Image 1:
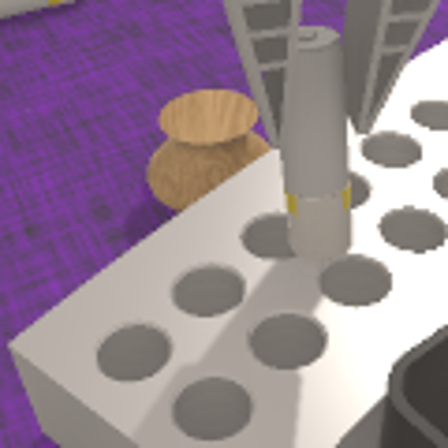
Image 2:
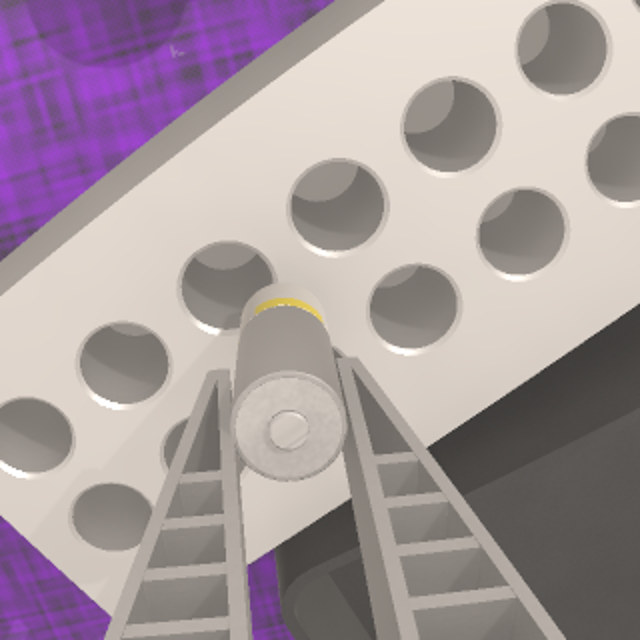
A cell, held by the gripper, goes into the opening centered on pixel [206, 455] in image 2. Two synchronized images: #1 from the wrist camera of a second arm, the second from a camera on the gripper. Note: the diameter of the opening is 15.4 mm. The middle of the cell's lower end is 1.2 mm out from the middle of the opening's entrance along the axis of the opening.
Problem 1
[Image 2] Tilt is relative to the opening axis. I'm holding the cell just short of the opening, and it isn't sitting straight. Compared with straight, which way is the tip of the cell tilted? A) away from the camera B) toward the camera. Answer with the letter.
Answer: A

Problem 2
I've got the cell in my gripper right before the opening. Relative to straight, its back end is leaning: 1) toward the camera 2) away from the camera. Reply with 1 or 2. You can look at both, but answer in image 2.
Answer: 1

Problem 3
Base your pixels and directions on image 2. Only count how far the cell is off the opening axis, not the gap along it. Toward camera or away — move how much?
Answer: 24.8 mm away from the camera.

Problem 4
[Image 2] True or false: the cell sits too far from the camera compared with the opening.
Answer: False

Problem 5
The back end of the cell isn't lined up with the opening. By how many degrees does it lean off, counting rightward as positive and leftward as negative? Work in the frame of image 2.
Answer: -3°

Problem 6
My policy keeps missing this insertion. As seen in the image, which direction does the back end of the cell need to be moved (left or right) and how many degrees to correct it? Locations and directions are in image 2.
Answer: Right, 3 degrees
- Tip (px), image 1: [321, 242]
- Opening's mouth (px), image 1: [287, 338]
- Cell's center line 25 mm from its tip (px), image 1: [313, 146]
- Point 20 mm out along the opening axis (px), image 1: [286, 268]
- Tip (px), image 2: [283, 323]
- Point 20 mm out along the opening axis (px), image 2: [207, 517]
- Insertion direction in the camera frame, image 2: [-0.07, -0.48, 0.87]
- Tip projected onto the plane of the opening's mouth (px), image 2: [282, 321]
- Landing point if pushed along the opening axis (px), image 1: [321, 246]
